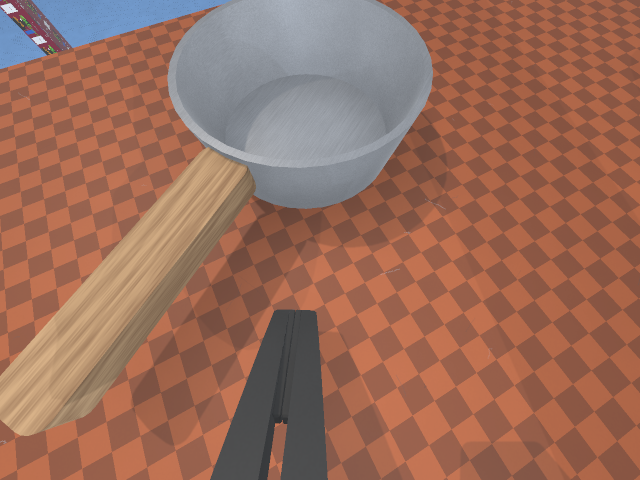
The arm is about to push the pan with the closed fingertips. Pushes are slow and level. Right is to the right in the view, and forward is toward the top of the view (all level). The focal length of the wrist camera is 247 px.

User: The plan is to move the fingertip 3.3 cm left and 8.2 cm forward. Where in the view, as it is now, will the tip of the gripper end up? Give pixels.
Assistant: (237, 147)

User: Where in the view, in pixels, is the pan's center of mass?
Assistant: (297, 121)

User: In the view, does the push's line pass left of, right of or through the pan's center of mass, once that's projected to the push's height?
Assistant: Left of it

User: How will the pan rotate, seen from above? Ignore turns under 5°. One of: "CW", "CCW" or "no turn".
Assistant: CW
